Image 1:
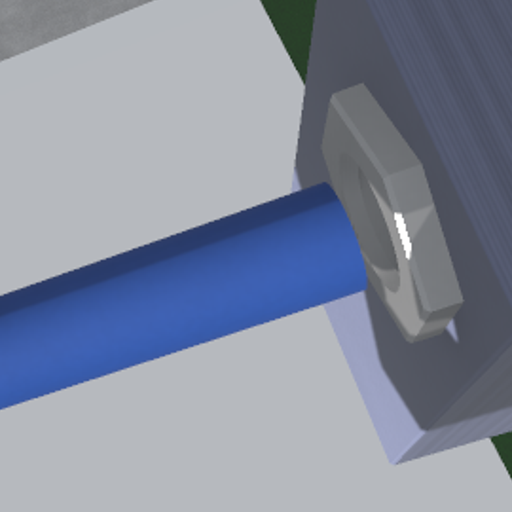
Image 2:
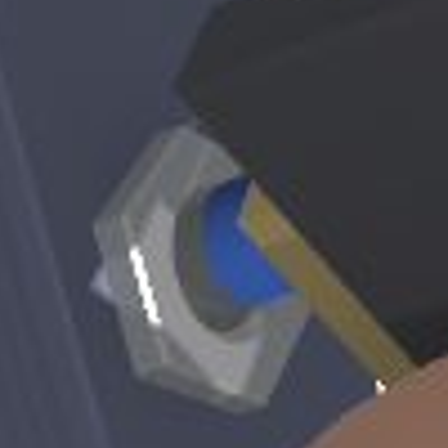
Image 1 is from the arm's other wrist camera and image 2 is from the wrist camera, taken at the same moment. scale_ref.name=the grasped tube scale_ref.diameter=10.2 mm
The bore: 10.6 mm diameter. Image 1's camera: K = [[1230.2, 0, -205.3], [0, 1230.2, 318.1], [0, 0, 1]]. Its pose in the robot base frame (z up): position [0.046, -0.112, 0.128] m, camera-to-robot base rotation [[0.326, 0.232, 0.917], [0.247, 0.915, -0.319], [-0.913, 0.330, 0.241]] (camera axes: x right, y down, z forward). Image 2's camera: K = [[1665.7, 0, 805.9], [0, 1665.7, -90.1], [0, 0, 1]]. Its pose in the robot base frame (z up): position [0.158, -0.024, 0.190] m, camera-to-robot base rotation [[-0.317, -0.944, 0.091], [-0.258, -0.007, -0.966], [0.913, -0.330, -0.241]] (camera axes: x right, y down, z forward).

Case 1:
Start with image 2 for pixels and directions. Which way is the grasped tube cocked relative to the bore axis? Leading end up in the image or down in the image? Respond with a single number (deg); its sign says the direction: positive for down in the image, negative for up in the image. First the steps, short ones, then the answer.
Leading end at [243, 241]
10 mm back along its center line: [349, 206]
If it were straight, that would be at [349, 206]
The difference has a component of 0.0 px up in the image
At about 12.77 px/mm, that's 0.0 / 12.77 = 0.0 mm
Its tail end leans asin(0.0 / 10) = 0° that way
Final answer: 0
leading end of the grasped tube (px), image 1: [343, 236]
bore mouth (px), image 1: [368, 222]
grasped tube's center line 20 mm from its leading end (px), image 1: [122, 311]
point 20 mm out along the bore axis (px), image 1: [143, 299]
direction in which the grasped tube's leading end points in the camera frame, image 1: [0.91, -0.33, -0.24]
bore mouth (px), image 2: [227, 262]
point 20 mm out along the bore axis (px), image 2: [441, 190]
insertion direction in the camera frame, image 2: [-0.91, 0.33, 0.24]
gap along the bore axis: 2.1 mm
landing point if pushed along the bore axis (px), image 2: [222, 249]
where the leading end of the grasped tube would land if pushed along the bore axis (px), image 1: [367, 228]

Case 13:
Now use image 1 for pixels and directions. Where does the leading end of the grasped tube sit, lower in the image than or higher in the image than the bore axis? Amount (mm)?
0.4 mm lower
